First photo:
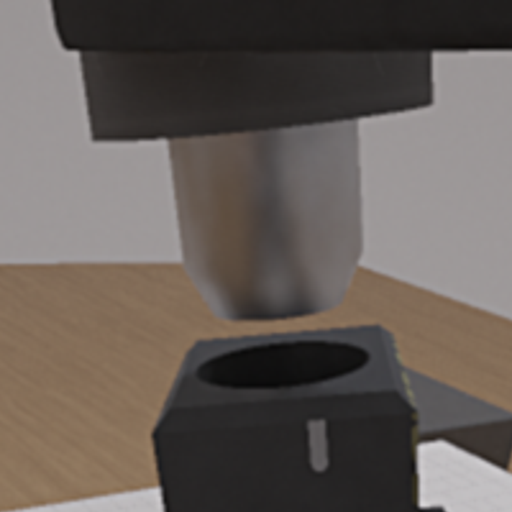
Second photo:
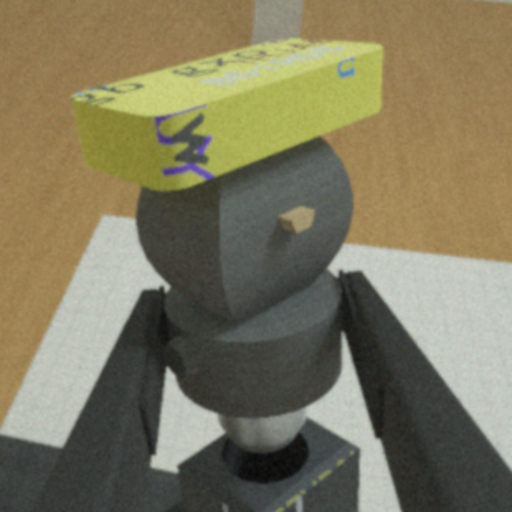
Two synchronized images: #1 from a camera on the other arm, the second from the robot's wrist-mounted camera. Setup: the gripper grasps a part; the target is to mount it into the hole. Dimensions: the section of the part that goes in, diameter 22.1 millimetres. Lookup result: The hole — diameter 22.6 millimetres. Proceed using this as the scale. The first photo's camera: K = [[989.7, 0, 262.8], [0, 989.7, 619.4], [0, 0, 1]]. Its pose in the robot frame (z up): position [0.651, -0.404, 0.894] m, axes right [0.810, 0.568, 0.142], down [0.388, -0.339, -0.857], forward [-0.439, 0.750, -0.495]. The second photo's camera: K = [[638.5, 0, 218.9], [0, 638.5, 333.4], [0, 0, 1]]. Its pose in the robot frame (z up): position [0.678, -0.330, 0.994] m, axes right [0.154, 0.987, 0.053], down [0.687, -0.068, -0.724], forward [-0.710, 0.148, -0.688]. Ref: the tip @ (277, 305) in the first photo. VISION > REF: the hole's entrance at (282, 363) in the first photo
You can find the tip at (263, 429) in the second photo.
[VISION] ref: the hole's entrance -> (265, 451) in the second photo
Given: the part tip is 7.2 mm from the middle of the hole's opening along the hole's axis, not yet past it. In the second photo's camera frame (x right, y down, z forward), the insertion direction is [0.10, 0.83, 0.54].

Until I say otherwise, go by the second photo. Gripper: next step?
It's lined up and straight, so guide it straight in.
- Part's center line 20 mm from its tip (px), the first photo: (262, 128)
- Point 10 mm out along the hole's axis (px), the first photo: (275, 282)
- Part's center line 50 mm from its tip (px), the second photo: (248, 249)
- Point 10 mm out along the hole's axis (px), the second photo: (262, 421)
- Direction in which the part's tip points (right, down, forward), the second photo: [0.10, 0.83, 0.54]
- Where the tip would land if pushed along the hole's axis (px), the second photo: (265, 451)
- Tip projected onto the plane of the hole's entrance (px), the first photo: (282, 363)
